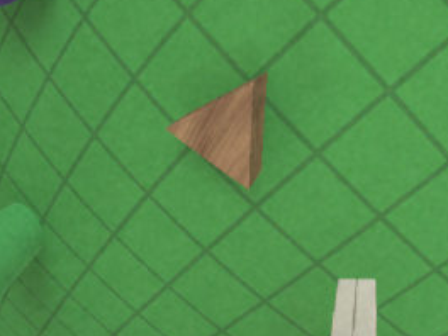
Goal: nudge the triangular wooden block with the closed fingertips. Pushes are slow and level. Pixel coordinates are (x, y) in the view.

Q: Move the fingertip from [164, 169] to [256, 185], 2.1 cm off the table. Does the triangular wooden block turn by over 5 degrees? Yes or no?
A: Yes
